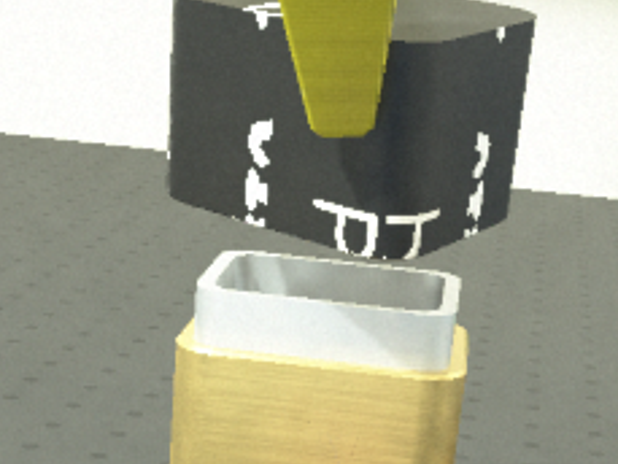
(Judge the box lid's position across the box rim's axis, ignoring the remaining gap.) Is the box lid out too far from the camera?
No
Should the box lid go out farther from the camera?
Yes
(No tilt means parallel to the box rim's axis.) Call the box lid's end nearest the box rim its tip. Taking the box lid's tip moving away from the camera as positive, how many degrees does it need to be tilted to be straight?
-7°
